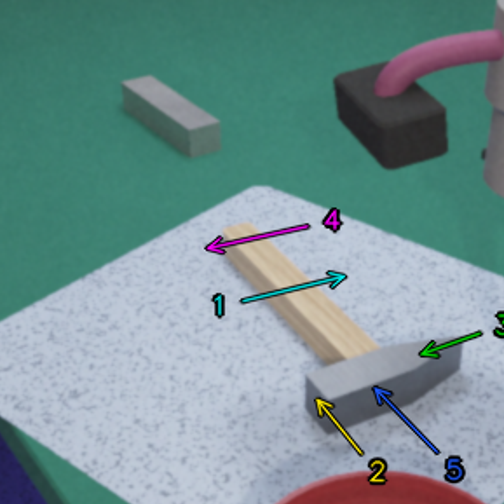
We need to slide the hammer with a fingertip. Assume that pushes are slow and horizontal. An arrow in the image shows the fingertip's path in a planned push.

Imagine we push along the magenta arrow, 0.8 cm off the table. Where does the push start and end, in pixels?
From (307, 226) to (208, 248)

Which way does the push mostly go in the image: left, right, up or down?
left

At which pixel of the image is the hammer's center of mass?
(367, 372)

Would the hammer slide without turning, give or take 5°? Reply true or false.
false
